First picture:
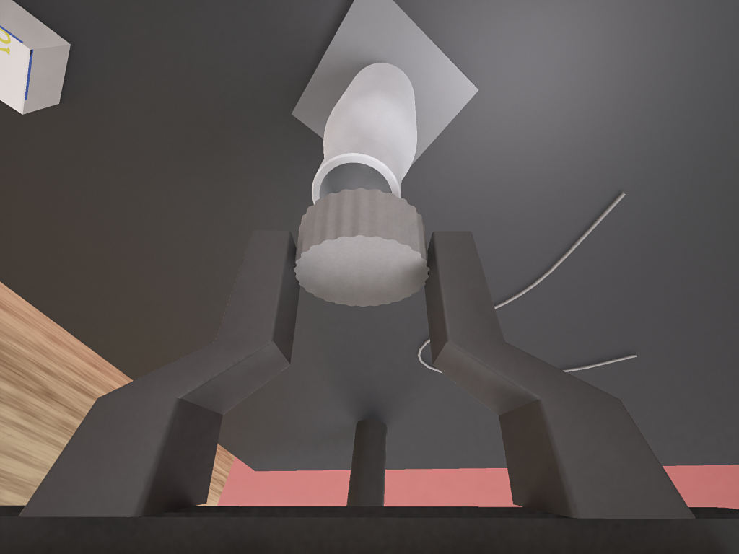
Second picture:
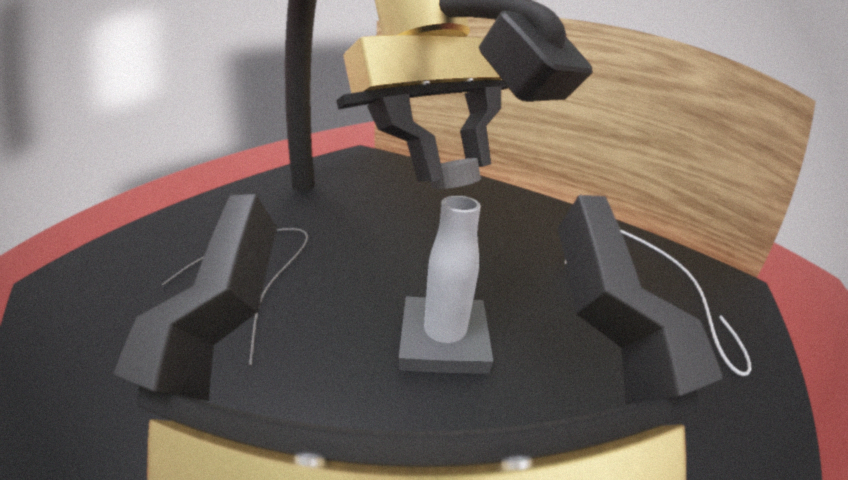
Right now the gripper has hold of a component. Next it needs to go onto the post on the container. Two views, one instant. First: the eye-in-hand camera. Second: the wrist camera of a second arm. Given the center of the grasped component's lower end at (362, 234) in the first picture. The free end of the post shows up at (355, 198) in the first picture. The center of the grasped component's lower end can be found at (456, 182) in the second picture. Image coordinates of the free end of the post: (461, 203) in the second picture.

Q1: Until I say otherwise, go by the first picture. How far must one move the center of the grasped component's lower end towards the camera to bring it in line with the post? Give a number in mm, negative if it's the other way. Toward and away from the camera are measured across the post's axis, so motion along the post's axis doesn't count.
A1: 2.0
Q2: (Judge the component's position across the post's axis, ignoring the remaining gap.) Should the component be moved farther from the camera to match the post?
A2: No
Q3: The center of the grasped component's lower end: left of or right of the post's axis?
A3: Right
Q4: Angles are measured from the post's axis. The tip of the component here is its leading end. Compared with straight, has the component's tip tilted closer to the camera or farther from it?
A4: Closer to the camera.
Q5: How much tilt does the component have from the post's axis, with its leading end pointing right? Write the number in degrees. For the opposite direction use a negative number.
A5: -8.6
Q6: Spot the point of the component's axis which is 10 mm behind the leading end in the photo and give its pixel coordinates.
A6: (361, 266)
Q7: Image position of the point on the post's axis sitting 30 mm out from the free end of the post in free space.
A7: (339, 262)
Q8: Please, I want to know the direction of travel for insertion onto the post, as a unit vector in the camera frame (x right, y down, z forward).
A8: [0.09, -0.65, 0.76]
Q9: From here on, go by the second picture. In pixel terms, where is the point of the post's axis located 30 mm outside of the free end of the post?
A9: (465, 160)
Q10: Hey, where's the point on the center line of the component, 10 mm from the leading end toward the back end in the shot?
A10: (453, 167)
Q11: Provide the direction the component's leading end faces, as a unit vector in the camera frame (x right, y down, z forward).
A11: [0.21, 0.93, 0.30]
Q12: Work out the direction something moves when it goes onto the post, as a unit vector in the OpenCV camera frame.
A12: [-0.05, 0.87, 0.50]
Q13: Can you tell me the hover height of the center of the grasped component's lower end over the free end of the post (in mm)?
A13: 14.1
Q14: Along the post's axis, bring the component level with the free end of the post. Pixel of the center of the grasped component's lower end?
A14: (454, 202)
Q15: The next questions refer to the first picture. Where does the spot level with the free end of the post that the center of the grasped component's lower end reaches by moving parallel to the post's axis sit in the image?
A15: (367, 208)
